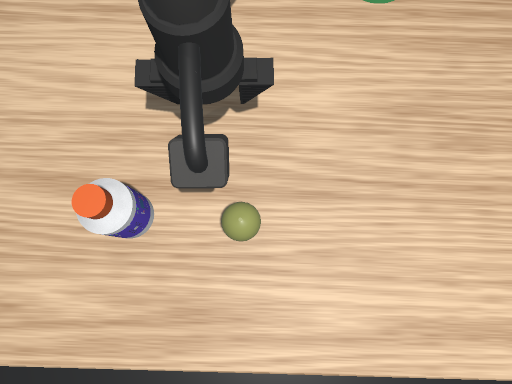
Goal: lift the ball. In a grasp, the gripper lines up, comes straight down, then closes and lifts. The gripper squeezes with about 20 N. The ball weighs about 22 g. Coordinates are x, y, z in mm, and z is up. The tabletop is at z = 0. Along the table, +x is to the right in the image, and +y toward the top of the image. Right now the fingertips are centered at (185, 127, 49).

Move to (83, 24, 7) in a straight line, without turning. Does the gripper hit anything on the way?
Yes
